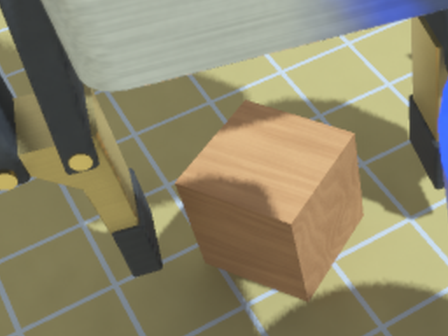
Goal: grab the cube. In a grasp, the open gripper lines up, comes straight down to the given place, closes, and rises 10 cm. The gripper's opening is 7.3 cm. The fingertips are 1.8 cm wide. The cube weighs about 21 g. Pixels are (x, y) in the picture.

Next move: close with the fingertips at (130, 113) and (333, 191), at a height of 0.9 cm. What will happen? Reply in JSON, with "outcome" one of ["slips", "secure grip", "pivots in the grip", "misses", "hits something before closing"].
{"outcome": "hits something before closing"}
